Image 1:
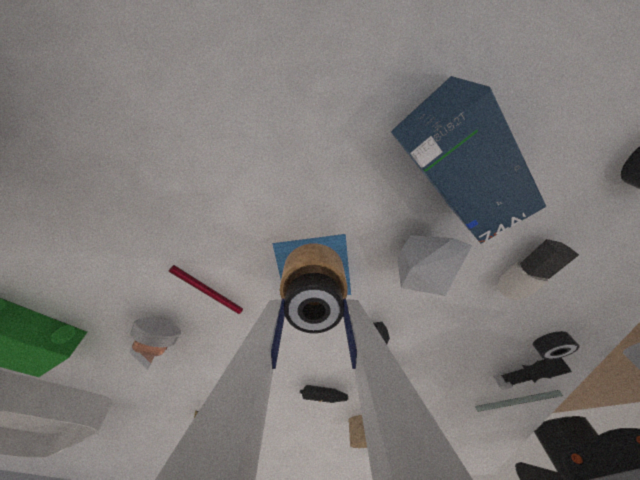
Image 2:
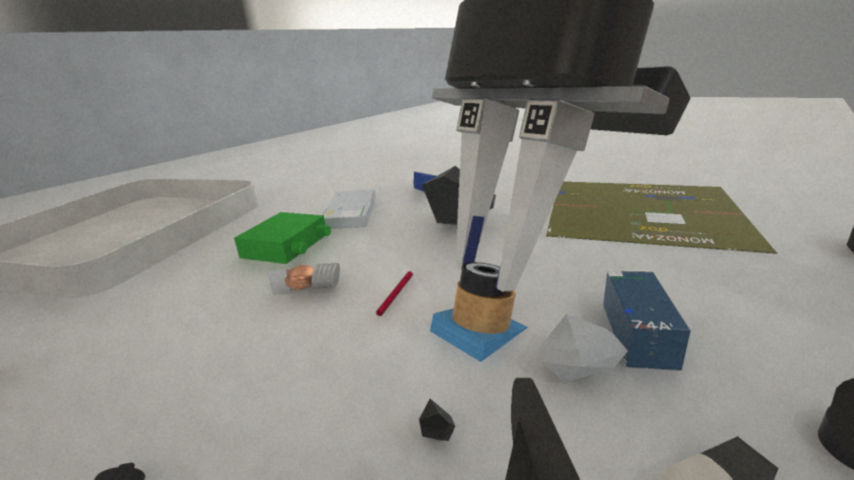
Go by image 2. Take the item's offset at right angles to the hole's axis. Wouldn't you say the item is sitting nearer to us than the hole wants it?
Yes
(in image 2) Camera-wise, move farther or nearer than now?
Farther
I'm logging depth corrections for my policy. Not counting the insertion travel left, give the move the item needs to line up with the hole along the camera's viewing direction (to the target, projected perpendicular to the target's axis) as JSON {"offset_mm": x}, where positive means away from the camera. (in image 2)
{"offset_mm": 1.8}
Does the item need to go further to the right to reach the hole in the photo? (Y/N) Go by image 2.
Y
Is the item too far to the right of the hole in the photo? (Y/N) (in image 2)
N
